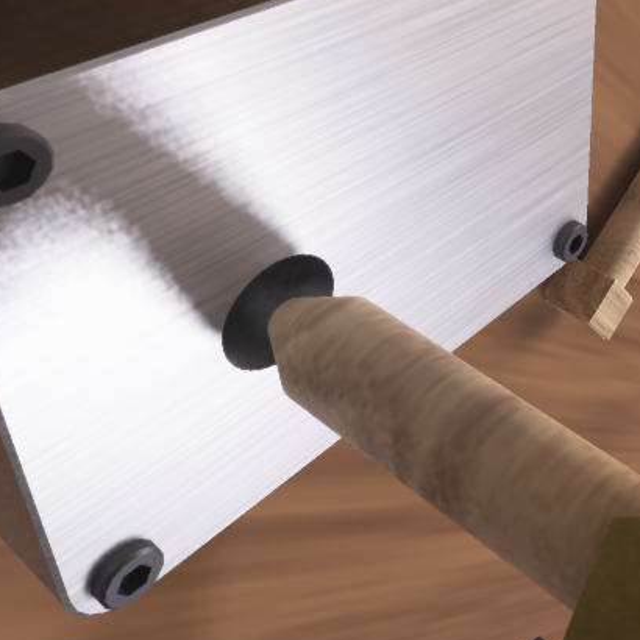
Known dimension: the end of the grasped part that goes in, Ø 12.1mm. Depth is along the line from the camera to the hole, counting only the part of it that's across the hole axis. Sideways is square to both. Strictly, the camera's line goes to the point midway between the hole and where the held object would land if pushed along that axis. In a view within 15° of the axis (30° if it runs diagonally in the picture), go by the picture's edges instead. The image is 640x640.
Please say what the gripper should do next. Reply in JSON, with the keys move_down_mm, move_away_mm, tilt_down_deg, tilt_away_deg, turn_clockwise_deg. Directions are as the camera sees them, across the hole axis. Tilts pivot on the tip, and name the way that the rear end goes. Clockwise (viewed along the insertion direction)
{"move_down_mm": -0.1, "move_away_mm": -0.1, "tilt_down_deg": 0, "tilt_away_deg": 0, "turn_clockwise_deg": 0}
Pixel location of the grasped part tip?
(287, 318)
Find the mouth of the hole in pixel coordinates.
(280, 312)
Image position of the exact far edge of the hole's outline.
(313, 334)
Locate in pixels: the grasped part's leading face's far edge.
(299, 326)
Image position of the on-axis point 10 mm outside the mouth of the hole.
(341, 354)
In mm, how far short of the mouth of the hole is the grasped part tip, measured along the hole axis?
1.2 mm
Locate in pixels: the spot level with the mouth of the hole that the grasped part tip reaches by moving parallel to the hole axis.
(280, 313)
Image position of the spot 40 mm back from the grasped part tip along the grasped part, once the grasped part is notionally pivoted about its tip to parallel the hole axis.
(569, 514)
